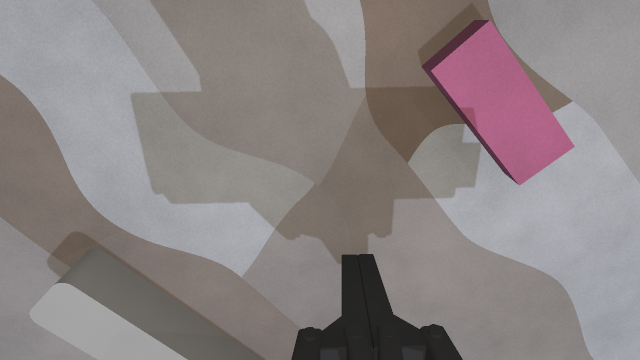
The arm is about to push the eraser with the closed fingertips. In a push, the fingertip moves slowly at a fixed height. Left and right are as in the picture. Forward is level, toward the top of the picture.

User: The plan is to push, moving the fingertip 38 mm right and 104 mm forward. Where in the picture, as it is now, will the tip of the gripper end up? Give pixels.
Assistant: [481, 12]

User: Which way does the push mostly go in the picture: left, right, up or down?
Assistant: up

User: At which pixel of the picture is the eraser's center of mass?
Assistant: [497, 106]

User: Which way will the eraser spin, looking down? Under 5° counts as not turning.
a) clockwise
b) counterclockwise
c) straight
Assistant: a

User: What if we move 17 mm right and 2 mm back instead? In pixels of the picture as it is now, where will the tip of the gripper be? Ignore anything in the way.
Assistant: [395, 270]

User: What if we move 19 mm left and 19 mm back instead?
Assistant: [315, 301]

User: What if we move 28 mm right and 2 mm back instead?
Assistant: [418, 270]
